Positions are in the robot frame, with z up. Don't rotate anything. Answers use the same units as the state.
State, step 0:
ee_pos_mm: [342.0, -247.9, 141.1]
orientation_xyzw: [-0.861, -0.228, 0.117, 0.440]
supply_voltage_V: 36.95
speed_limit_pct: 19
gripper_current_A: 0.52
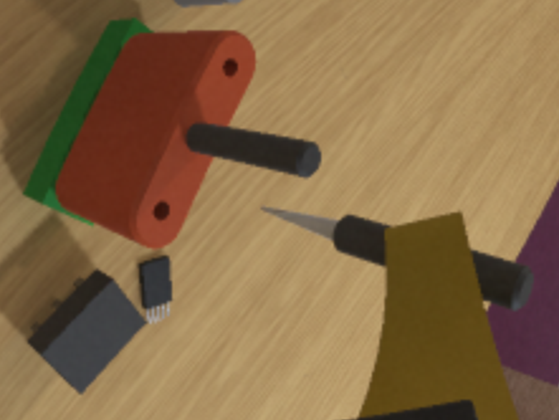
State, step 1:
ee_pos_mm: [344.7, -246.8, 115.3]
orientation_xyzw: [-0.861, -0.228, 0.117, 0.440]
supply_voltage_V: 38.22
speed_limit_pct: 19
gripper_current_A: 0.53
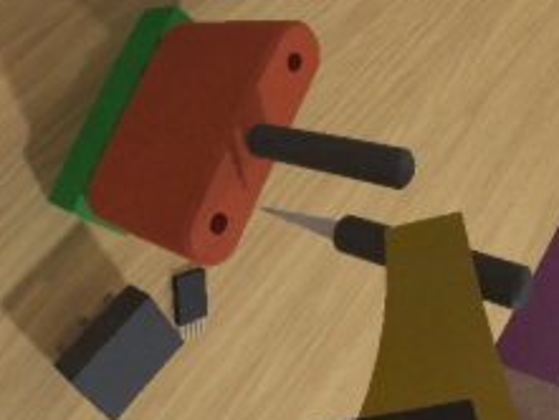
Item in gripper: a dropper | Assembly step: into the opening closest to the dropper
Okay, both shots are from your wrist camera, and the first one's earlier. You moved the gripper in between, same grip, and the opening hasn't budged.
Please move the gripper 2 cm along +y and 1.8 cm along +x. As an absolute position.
[362.7, -226.8, 115.3]
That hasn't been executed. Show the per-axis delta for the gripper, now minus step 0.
[2.7, 1.1, -25.8]
